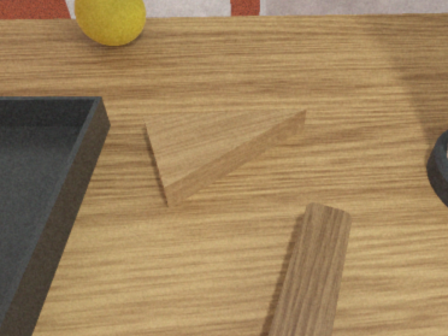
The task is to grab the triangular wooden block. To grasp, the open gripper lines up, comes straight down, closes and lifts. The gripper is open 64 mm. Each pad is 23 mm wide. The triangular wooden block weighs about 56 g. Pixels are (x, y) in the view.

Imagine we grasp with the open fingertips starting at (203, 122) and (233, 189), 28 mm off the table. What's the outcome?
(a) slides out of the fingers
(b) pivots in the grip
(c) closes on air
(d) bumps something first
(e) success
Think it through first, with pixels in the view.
Way in: clear.
Between the pads: nothing. They close 6 mm short of it.
Answer: c
